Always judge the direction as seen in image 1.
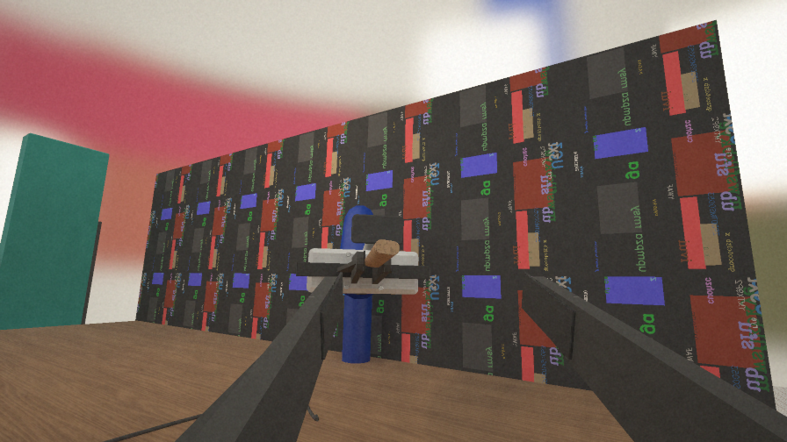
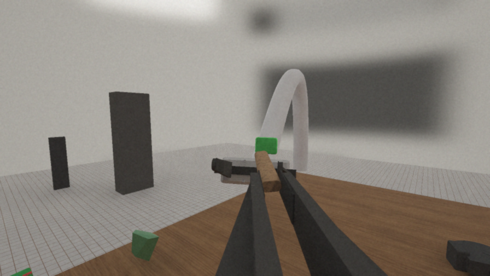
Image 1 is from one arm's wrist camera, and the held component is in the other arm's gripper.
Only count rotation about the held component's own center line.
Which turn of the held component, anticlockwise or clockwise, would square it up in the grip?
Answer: Anticlockwise

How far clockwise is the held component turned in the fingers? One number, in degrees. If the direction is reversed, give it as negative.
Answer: 6
